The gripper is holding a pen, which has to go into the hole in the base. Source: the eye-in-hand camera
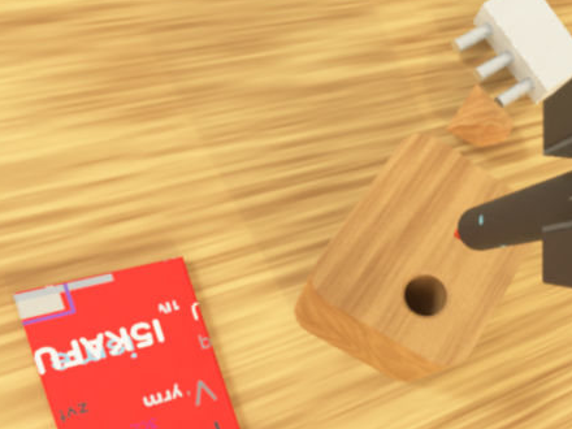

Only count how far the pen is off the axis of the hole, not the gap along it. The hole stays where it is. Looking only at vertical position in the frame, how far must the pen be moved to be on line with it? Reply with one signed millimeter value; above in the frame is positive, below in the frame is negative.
-10.6 mm
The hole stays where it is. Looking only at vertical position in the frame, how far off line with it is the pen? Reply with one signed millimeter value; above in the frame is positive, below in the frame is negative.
+10.6 mm
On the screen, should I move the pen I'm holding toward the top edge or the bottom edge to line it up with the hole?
bottom
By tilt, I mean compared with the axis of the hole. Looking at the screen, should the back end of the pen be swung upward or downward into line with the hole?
upward
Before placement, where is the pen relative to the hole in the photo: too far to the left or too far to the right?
It's too far to the right.
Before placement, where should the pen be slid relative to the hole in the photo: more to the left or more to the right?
It should be slid more to the left.
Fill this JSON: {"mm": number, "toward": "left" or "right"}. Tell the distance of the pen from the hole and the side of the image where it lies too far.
{"mm": 1.0, "toward": "right"}
